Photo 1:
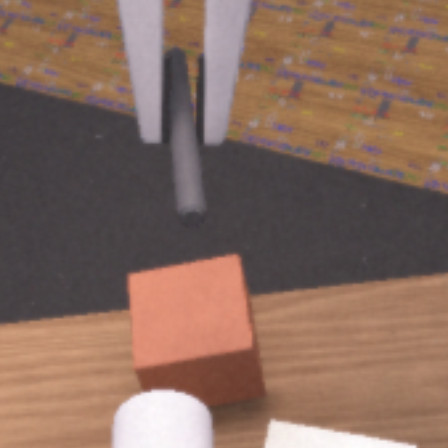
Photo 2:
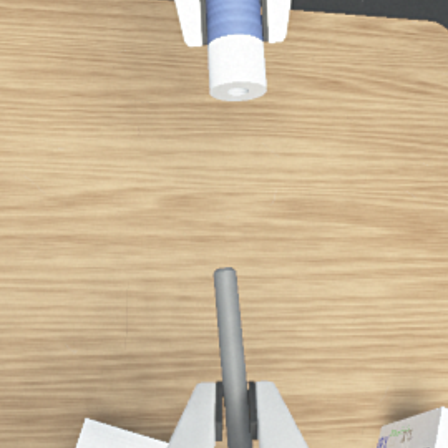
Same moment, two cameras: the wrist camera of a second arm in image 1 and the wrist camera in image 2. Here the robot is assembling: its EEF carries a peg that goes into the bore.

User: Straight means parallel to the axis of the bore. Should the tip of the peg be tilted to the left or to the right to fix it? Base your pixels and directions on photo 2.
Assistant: The tip should be tilted to the right.
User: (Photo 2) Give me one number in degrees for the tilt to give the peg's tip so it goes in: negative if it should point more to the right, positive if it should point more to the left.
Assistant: -2°
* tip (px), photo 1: [192, 218]
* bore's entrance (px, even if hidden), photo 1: [162, 424]
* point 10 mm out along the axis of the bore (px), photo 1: [162, 379]
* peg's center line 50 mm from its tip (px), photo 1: [178, 88]
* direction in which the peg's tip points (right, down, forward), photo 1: [0.05, 0.49, -0.87]
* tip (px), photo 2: [224, 268]
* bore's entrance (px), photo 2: [238, 91]
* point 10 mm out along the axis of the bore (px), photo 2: [240, 122]
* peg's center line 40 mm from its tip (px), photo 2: [239, 432]
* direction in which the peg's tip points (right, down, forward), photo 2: [-0.09, -0.92, 0.37]
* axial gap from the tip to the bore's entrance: 51.8 mm
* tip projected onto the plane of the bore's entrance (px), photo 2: [215, 90]
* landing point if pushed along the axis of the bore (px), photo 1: [201, 418]
